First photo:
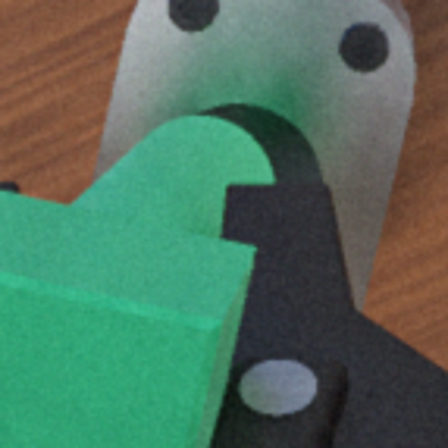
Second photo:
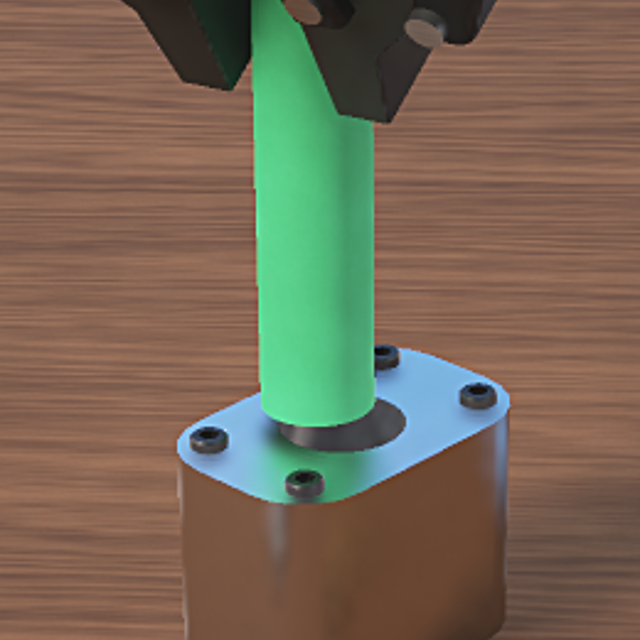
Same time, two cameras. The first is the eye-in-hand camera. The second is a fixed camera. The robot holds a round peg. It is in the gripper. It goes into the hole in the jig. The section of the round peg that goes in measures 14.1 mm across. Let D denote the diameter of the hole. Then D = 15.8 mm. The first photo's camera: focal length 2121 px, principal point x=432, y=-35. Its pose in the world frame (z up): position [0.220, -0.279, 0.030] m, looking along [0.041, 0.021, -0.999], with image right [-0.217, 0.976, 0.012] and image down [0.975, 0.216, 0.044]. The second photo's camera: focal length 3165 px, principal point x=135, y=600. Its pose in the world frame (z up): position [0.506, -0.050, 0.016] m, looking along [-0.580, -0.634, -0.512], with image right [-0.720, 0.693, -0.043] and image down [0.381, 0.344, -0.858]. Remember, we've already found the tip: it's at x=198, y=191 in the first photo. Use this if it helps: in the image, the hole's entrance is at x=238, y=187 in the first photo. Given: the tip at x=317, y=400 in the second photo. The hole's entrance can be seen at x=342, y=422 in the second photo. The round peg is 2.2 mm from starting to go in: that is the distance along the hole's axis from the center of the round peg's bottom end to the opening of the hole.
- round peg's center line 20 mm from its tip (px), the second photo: x=315, y=253
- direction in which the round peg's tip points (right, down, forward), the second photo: [0.04, 0.86, 0.50]

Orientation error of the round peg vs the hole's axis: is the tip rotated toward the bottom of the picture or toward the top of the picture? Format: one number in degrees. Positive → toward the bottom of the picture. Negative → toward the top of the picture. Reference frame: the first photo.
0
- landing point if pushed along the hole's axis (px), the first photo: x=200, y=188

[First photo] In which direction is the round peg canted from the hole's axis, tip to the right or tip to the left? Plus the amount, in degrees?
0°

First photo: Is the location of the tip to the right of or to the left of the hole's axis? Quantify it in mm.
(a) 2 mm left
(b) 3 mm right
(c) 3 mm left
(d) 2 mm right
c

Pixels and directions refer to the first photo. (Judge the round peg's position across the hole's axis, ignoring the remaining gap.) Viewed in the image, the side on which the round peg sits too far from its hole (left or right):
Left
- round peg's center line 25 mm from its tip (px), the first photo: x=166, y=236
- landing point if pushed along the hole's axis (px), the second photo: x=317, y=416
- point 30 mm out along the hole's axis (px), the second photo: x=340, y=199

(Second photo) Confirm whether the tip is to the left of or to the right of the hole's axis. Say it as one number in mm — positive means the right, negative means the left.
-3

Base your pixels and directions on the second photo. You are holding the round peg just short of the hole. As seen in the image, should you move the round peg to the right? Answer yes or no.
Yes

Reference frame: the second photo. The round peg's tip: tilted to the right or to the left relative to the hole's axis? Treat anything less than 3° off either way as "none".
none
